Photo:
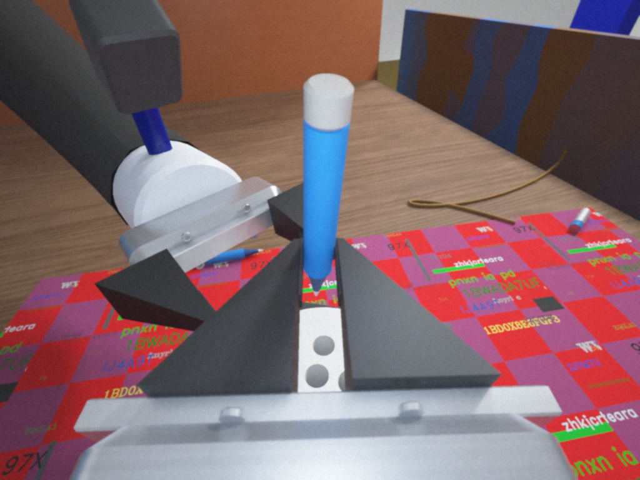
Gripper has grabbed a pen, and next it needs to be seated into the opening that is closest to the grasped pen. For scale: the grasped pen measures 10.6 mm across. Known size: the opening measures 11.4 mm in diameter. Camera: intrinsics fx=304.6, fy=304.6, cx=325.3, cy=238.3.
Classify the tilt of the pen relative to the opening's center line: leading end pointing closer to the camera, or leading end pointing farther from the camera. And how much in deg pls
9° farther
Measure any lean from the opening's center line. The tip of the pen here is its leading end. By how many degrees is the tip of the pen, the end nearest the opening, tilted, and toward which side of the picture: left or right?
4° to the left
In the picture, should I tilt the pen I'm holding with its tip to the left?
No
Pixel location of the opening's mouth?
(323, 345)
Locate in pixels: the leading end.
(316, 294)
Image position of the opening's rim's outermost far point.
(322, 335)
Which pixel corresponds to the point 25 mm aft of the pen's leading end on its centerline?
(318, 259)
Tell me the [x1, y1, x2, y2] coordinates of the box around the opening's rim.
[312, 335, 335, 356]
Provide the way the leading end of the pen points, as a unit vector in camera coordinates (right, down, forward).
[-0.06, 0.65, 0.76]
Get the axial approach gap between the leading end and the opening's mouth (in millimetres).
39.0
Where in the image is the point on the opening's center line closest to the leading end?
(320, 295)
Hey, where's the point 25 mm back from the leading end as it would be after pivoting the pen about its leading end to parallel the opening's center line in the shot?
(312, 251)
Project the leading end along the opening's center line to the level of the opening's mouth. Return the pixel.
(320, 344)
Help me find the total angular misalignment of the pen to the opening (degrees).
10
